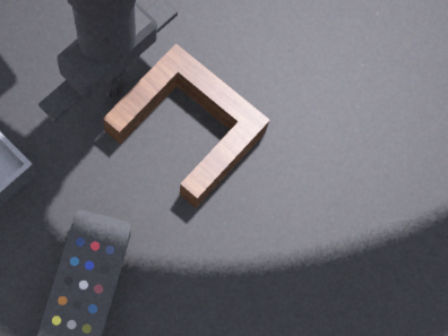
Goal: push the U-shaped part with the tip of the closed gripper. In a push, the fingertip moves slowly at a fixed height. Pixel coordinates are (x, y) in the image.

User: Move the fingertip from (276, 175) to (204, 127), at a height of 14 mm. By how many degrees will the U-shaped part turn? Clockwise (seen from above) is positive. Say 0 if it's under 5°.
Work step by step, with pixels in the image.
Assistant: In the image, it goes mostly left.
The center of mass is at (193, 117).
The push's line passes through the center of mass.
Pushing left, through the center of mass, slides it with almost no turn.
Answer: 0
